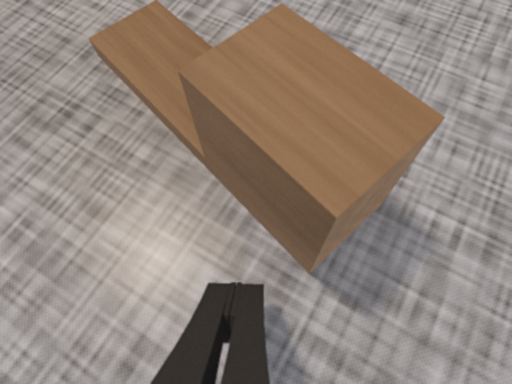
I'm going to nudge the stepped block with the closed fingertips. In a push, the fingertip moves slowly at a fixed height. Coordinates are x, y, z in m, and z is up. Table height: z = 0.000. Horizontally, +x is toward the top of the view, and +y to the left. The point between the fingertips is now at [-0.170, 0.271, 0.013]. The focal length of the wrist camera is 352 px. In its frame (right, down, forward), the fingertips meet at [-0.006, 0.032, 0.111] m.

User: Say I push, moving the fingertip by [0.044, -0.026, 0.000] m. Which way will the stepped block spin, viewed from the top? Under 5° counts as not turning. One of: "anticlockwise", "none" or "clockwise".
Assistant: anticlockwise

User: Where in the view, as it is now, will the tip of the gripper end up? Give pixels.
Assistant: [309, 171]

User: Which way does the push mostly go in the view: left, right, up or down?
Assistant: up

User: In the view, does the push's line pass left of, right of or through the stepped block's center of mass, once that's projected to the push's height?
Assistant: Right of it

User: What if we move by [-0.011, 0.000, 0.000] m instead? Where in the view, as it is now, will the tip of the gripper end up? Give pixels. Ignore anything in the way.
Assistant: [235, 332]
